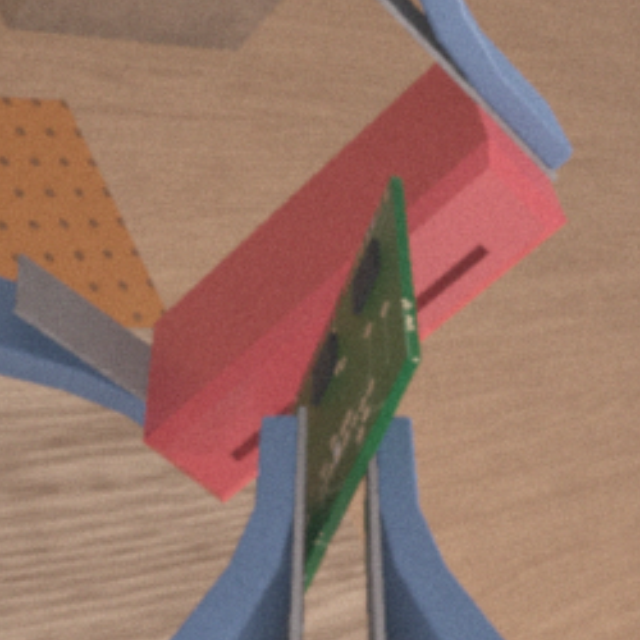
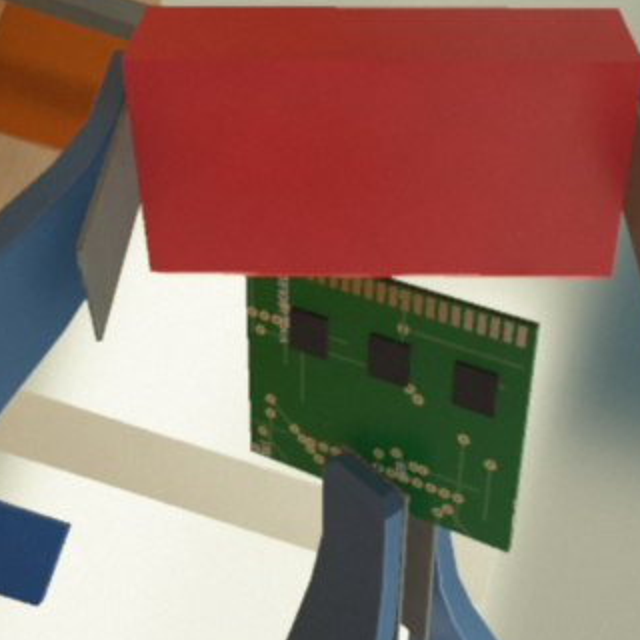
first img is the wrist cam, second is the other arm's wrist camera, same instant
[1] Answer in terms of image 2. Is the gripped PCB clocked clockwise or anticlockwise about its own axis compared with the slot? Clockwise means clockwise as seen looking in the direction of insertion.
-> anticlockwise
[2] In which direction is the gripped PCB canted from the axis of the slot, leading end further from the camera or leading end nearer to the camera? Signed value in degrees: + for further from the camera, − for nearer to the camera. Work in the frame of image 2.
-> 3
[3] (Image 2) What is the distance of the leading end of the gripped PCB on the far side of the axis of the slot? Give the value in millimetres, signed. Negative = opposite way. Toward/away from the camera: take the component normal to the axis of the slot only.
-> -6.5
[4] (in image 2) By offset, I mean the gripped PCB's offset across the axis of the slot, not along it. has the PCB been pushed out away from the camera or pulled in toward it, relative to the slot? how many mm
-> pulled in toward the camera, 6.5 mm
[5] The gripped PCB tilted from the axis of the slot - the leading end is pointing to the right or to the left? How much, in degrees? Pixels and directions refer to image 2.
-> right, 1°
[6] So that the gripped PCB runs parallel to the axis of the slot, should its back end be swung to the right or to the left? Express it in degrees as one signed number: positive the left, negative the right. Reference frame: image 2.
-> -1
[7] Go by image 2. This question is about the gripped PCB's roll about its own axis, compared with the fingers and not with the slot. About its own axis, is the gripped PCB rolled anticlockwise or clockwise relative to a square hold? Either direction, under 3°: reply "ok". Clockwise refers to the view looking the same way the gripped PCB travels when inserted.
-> clockwise
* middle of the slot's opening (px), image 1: (352, 358)
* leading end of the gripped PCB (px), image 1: (328, 331)
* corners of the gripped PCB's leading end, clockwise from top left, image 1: (389, 177), (401, 181), (275, 464), (265, 461)
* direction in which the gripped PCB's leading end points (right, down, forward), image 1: [0.01, -0.60, 0.80]
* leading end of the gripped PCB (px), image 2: (383, 277)
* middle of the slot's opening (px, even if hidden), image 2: (374, 241)
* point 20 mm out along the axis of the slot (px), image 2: (374, 340)
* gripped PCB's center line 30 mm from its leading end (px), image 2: (377, 429)
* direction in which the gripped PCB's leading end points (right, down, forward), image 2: [0.02, -0.89, -0.46]
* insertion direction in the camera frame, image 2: [0.00, -0.86, -0.50]
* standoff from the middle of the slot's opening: 1.8 mm
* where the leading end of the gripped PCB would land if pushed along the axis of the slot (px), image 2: (383, 268)
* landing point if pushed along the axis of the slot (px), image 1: (327, 324)
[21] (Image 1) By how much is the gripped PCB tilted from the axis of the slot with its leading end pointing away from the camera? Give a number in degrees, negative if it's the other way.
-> 2
